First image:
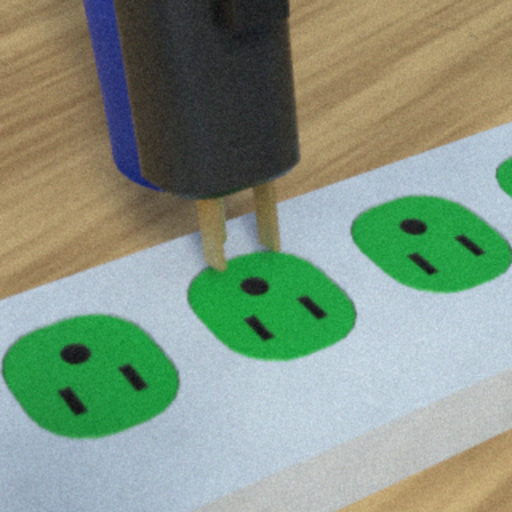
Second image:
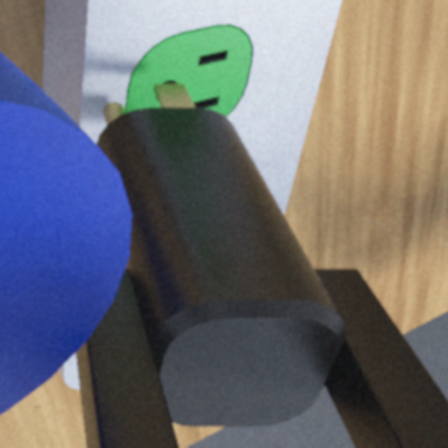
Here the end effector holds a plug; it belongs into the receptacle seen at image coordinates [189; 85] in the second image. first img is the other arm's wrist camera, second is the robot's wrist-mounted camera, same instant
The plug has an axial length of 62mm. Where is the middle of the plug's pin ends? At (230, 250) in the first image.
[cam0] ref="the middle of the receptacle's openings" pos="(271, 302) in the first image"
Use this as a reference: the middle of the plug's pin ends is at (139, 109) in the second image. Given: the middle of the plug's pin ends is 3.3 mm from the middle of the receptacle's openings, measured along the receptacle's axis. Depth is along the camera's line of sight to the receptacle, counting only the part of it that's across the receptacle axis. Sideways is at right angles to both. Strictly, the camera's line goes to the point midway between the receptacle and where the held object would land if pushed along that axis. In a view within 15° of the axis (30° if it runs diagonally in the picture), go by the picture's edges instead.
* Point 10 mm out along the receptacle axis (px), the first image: (275, 262)
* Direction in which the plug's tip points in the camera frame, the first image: [0.15, 0.84, 0.52]
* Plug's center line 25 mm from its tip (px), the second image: (171, 190)
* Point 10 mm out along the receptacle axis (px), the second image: (216, 110)
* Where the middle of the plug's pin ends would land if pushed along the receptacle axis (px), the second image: (131, 100)
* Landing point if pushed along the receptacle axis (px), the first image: (229, 263)
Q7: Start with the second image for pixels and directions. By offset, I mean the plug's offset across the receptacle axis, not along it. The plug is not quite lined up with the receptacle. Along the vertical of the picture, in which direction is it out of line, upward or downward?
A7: Downward
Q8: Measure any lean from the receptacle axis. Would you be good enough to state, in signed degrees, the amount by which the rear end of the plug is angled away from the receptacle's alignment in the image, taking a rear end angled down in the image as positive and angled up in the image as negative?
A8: +13°
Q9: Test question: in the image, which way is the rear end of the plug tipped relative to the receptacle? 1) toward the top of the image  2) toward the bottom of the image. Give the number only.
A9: 2
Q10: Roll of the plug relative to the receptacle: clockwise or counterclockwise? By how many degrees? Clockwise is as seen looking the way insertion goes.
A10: 2° clockwise
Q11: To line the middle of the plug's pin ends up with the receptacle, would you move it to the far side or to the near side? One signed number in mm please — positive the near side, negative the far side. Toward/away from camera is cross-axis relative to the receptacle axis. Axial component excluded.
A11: -9.3
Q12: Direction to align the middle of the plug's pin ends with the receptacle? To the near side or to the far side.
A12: Far side
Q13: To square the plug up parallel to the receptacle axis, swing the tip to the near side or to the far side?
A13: Near side
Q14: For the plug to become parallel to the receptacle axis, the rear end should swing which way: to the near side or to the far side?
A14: Far side
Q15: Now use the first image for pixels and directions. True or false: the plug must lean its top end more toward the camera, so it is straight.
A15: True
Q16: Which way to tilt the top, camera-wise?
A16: Toward the camera.
